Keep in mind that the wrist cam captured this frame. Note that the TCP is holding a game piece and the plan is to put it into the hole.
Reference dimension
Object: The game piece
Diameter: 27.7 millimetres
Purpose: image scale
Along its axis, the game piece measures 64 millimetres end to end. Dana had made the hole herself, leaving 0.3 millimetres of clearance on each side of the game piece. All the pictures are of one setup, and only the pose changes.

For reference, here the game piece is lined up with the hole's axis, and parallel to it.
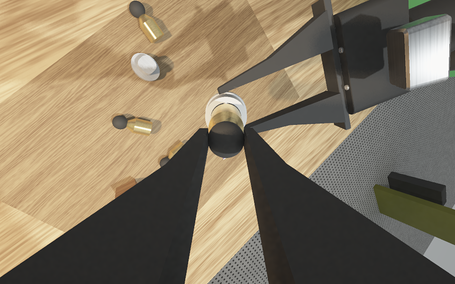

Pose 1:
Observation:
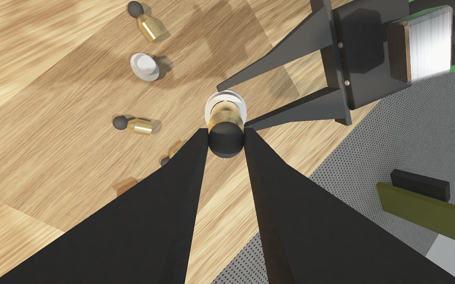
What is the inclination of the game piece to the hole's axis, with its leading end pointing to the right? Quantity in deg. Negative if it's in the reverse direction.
0

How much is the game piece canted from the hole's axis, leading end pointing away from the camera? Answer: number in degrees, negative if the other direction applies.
-3

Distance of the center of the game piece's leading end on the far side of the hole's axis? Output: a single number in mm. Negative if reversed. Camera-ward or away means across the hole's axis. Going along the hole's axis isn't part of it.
0
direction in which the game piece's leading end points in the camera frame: [-0.01, -0.43, 0.90]

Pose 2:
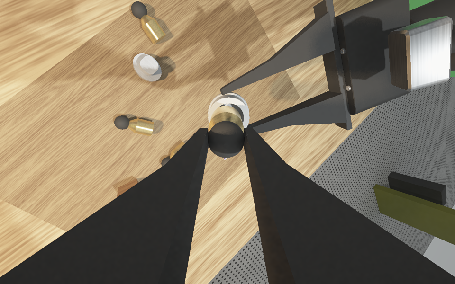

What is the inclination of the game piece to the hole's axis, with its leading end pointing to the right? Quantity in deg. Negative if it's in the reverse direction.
0

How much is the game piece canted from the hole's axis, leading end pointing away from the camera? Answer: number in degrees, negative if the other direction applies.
2

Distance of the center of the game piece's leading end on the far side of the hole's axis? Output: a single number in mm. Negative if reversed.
1
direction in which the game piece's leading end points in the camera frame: [-0.01, -0.35, 0.94]

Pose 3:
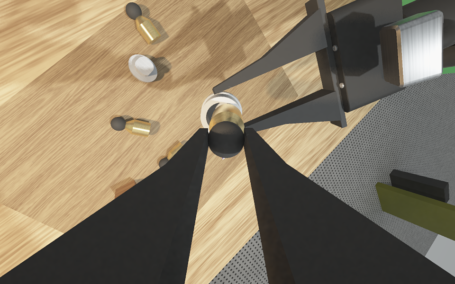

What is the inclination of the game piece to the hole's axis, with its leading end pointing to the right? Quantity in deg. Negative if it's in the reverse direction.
1

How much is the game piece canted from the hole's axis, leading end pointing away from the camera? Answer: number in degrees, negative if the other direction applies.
0
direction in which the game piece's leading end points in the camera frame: [0.01, -0.39, 0.92]

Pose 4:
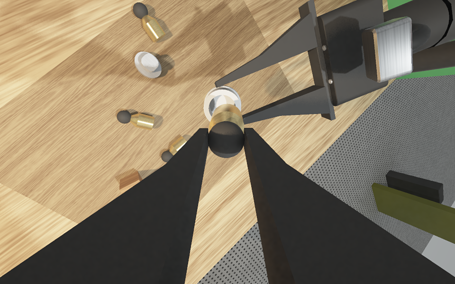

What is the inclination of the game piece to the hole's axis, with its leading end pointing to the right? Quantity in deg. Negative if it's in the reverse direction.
1

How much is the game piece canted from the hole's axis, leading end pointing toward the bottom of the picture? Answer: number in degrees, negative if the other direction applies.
0

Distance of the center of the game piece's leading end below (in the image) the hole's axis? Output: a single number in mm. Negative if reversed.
3
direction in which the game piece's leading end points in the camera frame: [0.01, -0.39, 0.92]

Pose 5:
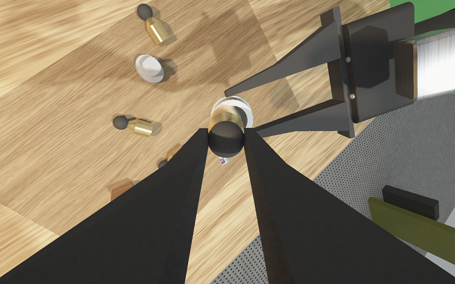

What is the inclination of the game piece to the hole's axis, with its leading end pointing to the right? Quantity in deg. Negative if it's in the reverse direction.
0

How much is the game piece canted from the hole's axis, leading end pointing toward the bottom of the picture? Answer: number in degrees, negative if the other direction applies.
0

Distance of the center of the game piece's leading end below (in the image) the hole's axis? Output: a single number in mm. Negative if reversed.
-1
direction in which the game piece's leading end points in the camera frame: [-0.01, -0.35, 0.94]

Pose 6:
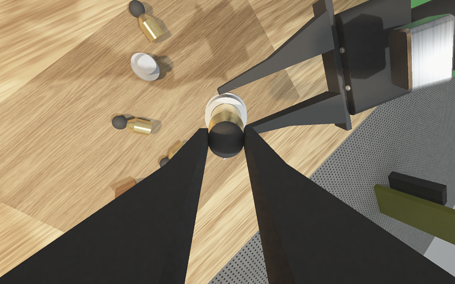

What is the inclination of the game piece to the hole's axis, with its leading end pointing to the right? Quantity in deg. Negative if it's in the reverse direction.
0

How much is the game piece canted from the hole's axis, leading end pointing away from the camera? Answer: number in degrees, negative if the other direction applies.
0

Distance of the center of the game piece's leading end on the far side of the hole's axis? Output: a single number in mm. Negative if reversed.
0
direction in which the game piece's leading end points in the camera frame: [-0.01, -0.39, 0.92]

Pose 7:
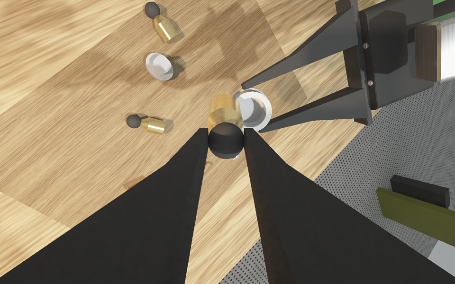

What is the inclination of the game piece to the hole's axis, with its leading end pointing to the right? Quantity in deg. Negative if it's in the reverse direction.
-2

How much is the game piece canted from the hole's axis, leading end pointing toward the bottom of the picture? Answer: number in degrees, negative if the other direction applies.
-13

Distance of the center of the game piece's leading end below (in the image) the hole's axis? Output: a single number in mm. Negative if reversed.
-6
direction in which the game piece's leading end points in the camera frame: [-0.04, -0.57, 0.82]
